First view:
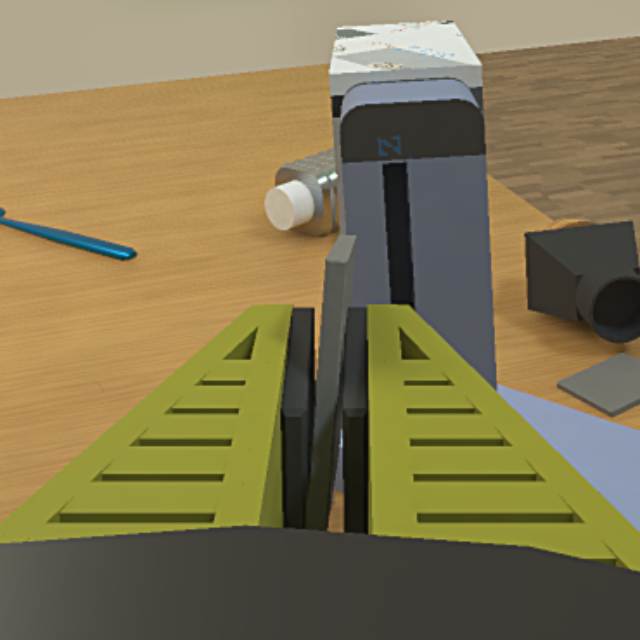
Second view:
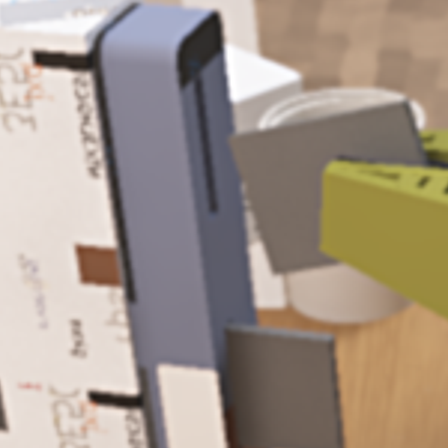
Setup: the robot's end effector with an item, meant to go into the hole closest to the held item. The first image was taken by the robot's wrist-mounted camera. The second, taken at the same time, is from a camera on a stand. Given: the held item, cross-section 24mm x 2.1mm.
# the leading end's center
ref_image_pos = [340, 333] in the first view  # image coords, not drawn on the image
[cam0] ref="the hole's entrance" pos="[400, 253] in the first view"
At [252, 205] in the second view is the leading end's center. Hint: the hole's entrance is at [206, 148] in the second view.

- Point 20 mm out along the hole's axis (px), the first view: [406, 319]
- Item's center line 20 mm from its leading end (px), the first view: [332, 366]
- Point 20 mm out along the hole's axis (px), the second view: [319, 158]
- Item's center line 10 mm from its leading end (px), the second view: [306, 195]
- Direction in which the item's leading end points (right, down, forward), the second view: [-0.92, 0.13, 0.36]
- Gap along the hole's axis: 10.8 mm
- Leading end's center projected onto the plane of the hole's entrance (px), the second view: [190, 199]
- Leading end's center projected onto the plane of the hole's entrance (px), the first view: [342, 297]
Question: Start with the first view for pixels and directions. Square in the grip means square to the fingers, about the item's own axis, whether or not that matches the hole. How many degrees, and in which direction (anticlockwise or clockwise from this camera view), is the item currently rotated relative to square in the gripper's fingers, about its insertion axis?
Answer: 4°, clockwise
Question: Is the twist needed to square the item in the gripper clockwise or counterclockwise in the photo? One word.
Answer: counterclockwise
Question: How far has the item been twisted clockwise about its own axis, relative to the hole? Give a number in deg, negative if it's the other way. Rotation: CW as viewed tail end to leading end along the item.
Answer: 8
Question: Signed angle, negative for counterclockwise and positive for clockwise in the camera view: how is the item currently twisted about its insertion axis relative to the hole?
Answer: 8°
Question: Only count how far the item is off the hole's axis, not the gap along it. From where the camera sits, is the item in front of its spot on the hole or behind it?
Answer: behind
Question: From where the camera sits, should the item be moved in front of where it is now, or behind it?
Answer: in front
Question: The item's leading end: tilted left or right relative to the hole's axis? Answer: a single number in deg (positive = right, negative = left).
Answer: 1
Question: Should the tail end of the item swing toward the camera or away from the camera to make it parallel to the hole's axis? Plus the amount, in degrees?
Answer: 16° away
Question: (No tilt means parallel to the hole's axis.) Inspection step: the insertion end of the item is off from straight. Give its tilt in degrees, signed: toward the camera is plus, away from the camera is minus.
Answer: -16°
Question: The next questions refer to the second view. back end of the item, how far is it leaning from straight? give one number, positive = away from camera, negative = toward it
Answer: -7°
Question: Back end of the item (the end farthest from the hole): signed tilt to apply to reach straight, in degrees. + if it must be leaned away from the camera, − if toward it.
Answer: 7°
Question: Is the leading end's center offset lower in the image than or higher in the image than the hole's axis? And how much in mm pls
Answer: 8.7 mm lower
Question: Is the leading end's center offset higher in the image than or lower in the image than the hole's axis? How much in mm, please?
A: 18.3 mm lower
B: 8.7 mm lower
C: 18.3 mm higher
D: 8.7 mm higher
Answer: B
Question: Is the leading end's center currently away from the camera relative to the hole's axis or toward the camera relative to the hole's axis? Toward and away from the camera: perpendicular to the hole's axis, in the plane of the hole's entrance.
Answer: Toward
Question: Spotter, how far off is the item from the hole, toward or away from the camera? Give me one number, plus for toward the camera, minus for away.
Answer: +4.7 mm
